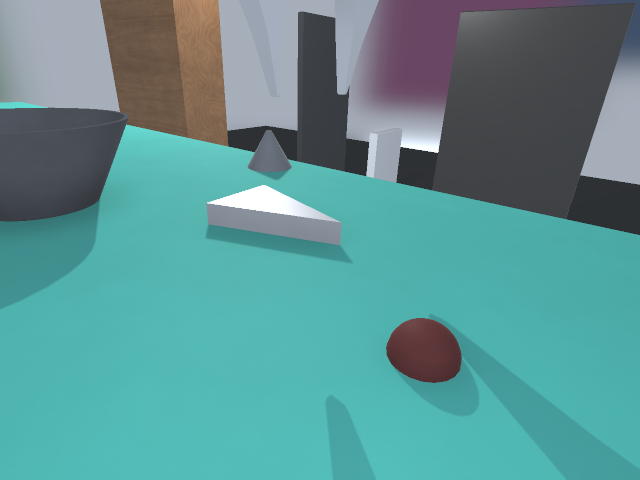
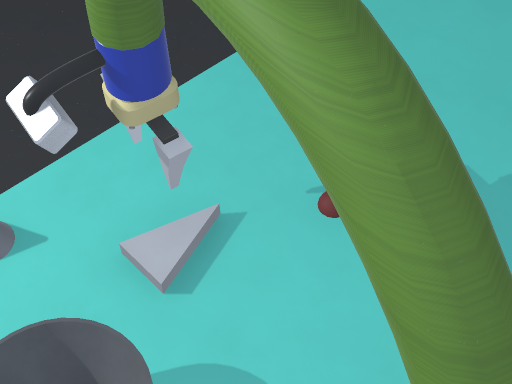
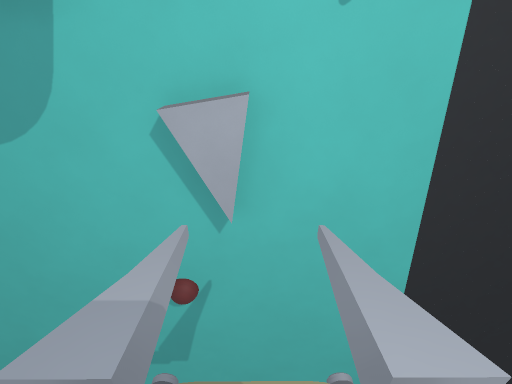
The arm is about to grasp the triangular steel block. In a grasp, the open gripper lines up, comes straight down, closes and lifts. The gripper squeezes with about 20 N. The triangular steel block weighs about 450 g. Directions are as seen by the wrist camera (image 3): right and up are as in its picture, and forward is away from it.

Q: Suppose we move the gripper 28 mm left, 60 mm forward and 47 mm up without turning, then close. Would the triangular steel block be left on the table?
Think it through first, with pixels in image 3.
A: Open fingertips: (171, 154) and (260, 154)
Their height above the table: 20 mm
Way in: clear.
Between the pads: nothing. They close 3 mm short of it.
Answer: Yes

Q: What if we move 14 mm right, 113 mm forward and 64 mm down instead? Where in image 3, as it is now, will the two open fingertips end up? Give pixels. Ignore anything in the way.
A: (234, 279) and (303, 279)

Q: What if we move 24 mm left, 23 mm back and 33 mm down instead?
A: (114, 319) and (273, 318)

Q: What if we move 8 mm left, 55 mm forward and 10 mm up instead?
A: (197, 204) and (288, 204)

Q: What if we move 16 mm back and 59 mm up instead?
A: (178, 100) and (327, 101)

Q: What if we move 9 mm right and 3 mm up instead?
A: (206, 224) and (336, 224)

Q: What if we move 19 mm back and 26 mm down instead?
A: (176, 297) and (328, 297)

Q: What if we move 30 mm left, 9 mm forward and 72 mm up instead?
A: (137, 93) and (258, 94)

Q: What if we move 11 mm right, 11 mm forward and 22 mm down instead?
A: (214, 267) and (333, 267)
